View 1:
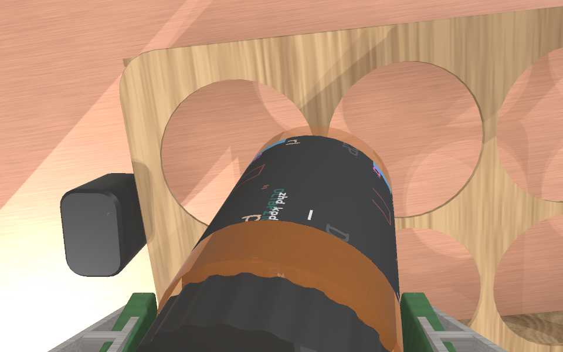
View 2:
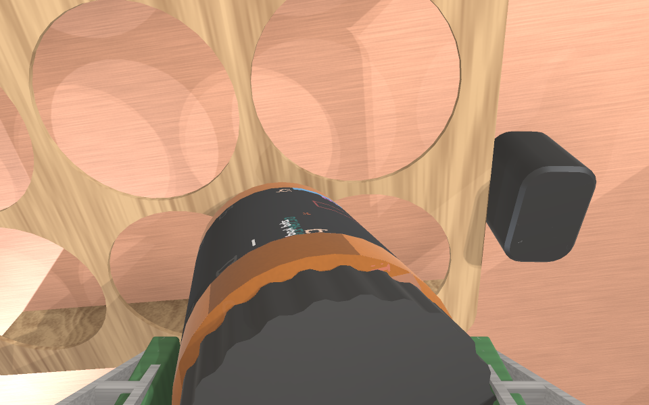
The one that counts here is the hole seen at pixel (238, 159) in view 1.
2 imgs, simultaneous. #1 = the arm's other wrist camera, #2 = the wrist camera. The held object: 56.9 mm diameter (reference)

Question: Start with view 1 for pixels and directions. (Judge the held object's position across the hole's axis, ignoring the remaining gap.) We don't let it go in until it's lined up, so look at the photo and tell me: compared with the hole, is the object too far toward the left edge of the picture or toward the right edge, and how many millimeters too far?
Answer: Toward the right edge, 32 mm

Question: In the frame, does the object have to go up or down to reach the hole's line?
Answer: It has to go up in the frame.

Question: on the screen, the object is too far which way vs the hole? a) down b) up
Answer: a

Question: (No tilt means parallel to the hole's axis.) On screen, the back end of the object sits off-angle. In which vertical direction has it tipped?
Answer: Down

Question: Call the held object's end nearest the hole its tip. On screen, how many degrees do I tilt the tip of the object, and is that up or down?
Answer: 16°, down
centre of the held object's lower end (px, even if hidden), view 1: [317, 191]
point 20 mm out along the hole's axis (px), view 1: [232, 168]
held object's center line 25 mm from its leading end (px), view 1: [307, 228]
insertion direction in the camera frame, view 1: [0.00, -0.21, 0.98]
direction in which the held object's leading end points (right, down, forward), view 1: [0.22, -0.47, 0.86]
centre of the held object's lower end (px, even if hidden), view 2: [280, 259]
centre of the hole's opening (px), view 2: [366, 267]
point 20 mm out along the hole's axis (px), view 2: [371, 303]
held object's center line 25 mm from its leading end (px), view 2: [290, 287]
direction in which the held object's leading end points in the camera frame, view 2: [-0.22, -0.22, 0.95]
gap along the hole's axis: 10 mm
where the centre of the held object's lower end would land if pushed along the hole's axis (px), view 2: [282, 243]
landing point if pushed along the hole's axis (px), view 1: [315, 185]

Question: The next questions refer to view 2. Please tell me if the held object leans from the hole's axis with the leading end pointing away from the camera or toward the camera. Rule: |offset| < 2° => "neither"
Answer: away
